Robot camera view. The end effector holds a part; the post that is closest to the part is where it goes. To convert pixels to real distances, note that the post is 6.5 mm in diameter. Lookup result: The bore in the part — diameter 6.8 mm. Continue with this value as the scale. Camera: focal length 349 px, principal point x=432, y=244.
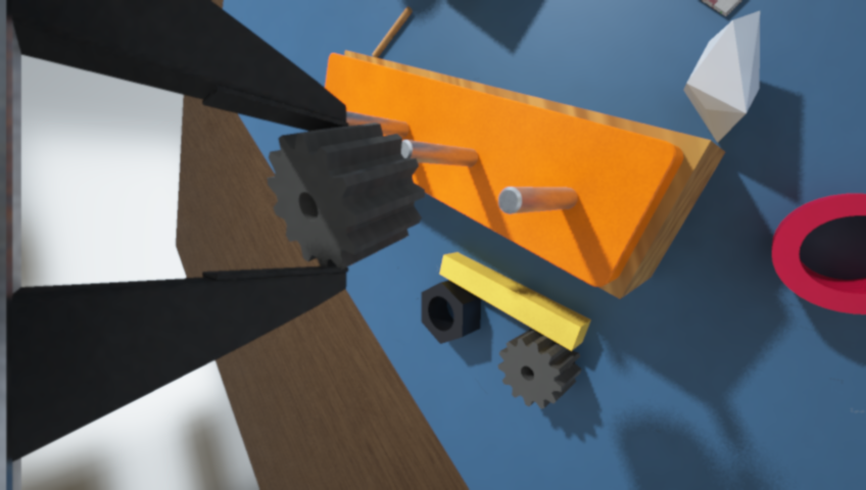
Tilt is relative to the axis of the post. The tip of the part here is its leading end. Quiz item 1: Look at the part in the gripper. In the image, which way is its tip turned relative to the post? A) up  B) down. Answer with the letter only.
A
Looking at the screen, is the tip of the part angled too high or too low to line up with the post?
Too high
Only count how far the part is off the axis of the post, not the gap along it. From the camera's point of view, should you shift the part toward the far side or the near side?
The far side
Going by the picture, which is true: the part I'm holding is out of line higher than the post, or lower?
lower
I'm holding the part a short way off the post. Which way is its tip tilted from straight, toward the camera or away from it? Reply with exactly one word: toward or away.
away
